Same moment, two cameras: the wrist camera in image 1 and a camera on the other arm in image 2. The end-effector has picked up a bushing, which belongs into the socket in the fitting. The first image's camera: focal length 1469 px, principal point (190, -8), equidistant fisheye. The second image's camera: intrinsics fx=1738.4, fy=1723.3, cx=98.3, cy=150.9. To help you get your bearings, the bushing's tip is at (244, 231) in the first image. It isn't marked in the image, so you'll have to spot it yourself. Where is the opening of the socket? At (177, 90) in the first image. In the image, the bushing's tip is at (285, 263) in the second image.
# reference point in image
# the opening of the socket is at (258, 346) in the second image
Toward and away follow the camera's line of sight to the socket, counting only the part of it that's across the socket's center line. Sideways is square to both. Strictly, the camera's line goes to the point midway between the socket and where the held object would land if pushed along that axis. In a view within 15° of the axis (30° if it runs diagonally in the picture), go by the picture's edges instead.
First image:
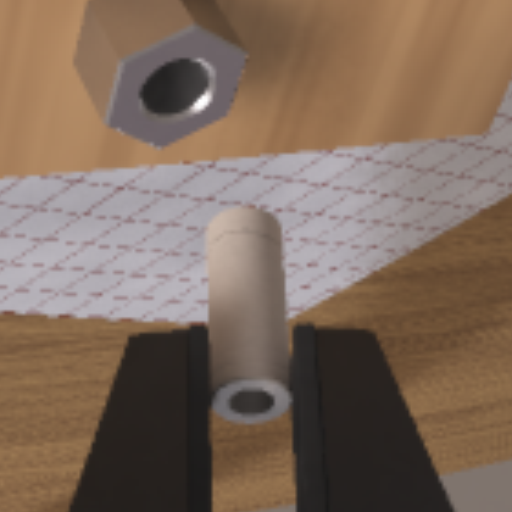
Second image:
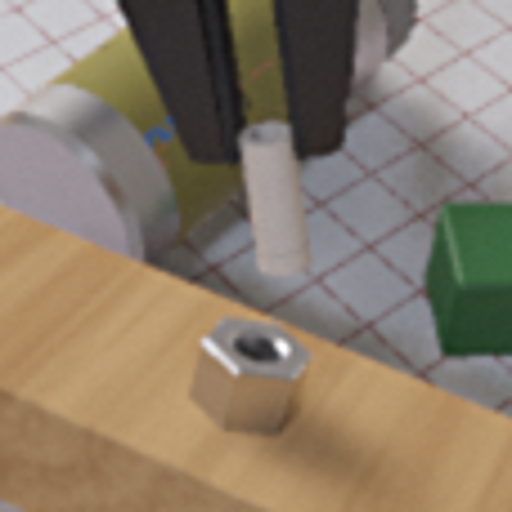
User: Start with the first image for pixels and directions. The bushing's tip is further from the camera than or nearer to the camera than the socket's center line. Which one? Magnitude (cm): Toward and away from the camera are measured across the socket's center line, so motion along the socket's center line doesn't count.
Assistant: 0.43 cm further

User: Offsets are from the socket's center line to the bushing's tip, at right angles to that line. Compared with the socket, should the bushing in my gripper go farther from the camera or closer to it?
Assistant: It should go closer to the camera.
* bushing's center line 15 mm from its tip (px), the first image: (249, 347)
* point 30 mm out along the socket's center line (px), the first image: (290, 287)
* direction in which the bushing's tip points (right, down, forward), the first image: [-0.01, -0.64, 0.77]
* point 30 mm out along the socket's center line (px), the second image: (305, 181)
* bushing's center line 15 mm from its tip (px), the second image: (272, 173)
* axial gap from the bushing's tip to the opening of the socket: 1.81 cm
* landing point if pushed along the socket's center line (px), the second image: (257, 361)
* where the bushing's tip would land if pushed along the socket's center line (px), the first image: (180, 119)
